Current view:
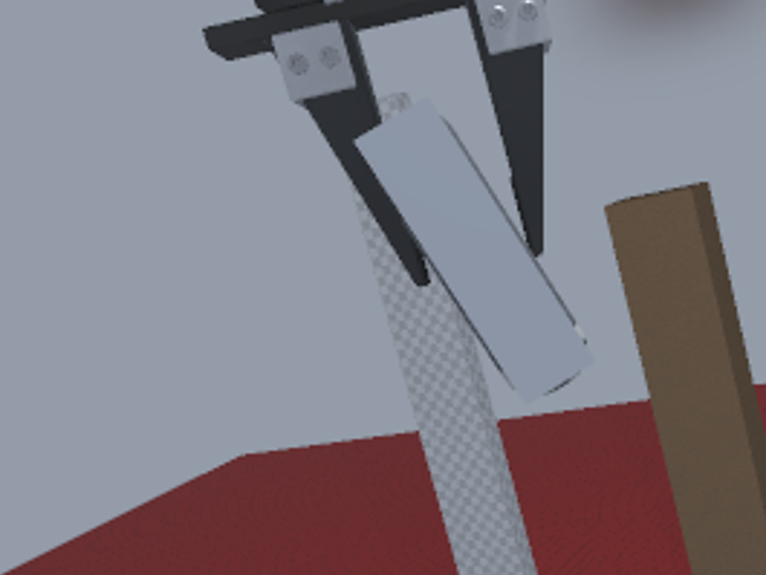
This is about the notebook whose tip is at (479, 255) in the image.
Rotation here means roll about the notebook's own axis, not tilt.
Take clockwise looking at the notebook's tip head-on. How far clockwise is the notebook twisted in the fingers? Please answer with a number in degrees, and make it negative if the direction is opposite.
-17
